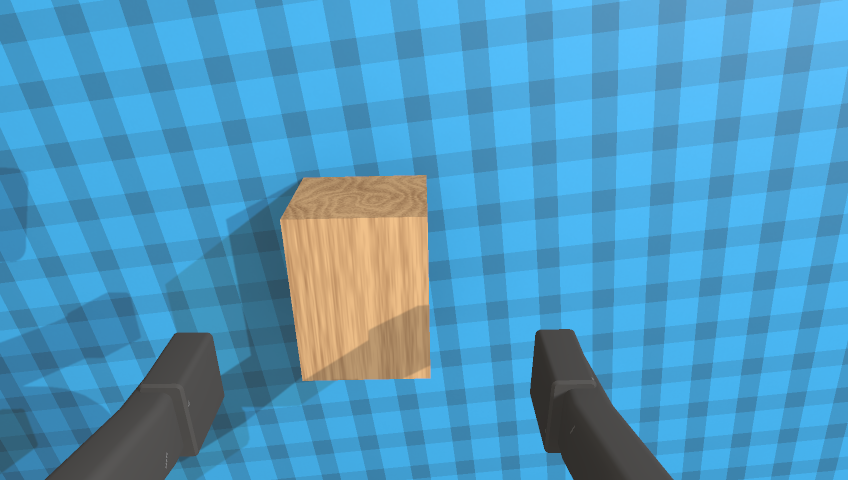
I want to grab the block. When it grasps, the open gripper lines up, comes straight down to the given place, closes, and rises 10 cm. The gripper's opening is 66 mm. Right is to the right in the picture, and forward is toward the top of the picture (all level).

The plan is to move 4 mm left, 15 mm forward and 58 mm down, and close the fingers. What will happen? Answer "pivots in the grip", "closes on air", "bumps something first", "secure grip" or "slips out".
secure grip
